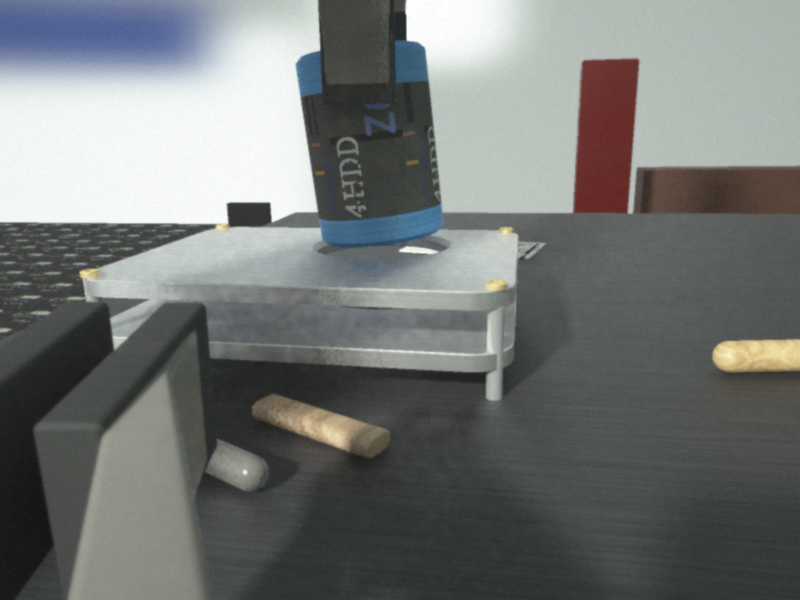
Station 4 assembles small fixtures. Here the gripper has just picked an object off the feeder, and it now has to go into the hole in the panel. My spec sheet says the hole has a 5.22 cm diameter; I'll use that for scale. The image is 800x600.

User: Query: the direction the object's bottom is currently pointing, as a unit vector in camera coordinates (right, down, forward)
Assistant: [0.12, 0.96, 0.26]
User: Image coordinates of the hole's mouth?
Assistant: (382, 244)
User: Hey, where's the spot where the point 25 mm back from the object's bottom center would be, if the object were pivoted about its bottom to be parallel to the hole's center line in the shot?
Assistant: (381, 172)
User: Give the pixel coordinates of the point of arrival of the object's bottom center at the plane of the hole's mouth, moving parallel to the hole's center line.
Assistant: (383, 243)
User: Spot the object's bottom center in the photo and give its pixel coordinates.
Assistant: (383, 235)
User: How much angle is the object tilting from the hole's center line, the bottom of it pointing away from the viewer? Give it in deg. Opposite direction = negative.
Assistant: 0
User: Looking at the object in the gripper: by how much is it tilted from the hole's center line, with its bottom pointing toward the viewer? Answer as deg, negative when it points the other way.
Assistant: 0
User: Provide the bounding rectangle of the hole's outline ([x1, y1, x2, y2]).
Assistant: [317, 233, 446, 257]
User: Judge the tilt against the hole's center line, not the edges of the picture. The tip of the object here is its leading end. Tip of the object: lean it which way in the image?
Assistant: Left
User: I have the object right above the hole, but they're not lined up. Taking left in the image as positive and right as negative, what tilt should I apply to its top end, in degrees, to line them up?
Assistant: -6°
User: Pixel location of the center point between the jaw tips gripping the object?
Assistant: (370, 105)
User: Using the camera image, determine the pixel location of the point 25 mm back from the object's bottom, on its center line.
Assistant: (375, 173)
